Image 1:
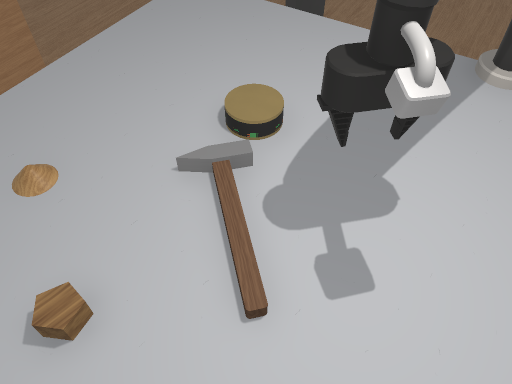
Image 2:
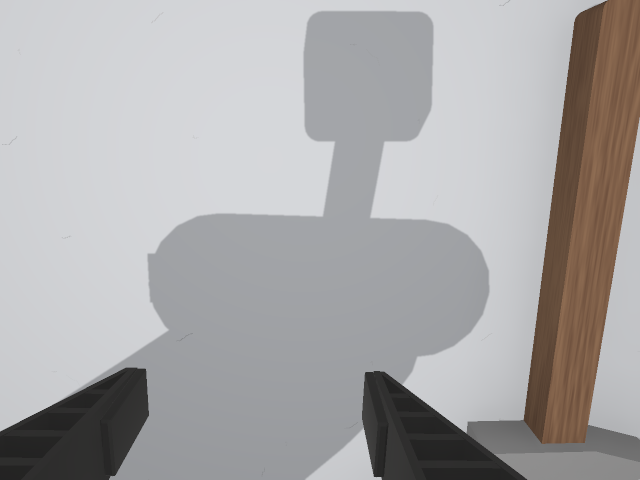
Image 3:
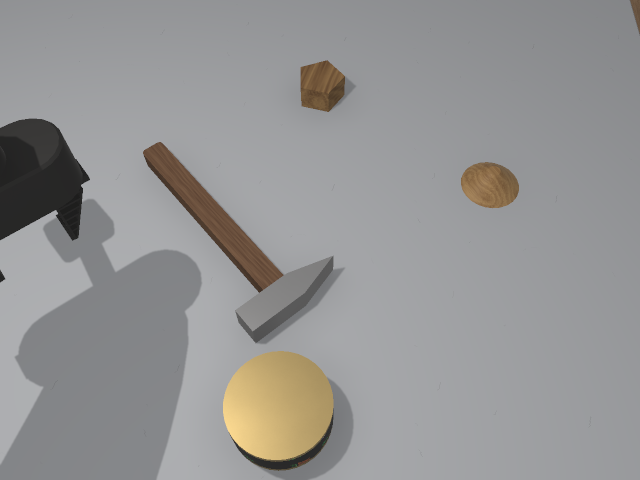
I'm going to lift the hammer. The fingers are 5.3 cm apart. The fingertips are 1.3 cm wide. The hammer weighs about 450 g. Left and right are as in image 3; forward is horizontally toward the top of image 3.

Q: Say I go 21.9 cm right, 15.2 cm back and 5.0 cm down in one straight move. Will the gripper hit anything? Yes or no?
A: No
